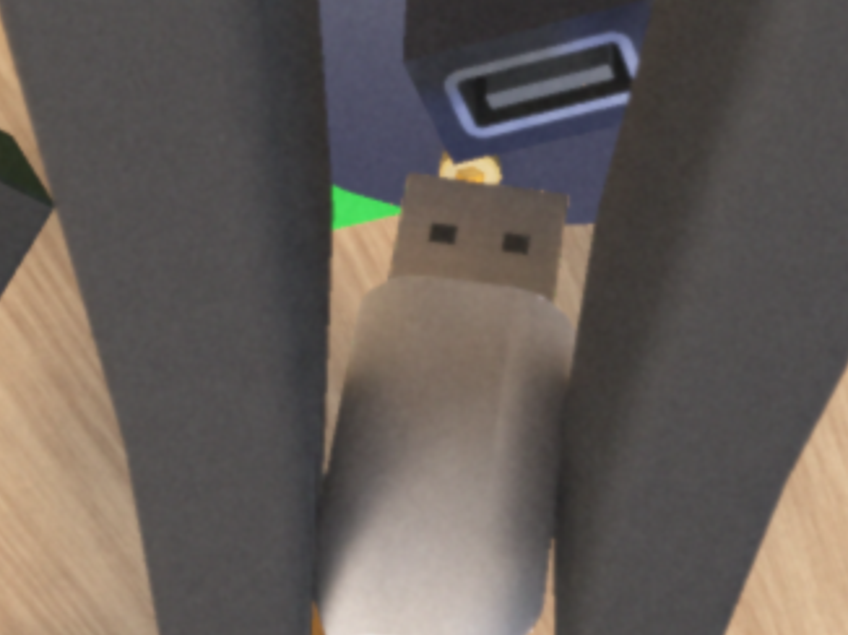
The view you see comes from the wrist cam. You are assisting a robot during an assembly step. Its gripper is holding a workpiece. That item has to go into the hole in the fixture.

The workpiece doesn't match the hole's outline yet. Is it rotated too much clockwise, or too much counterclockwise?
It's rotated too much clockwise.
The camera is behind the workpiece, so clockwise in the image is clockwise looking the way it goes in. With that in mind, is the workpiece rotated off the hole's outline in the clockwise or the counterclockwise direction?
It's rotated off in the clockwise direction.
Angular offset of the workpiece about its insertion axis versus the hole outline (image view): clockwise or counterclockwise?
clockwise
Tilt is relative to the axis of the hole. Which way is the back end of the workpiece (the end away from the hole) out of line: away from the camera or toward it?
Away from the camera
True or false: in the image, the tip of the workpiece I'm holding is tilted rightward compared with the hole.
True
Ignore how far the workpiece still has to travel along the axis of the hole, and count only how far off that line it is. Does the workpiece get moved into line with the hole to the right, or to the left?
right
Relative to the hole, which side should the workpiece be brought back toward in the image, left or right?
Right
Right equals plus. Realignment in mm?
4.4 mm
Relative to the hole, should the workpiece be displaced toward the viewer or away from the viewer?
Toward the viewer
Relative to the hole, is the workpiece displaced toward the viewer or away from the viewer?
Away from the viewer
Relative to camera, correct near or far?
Near
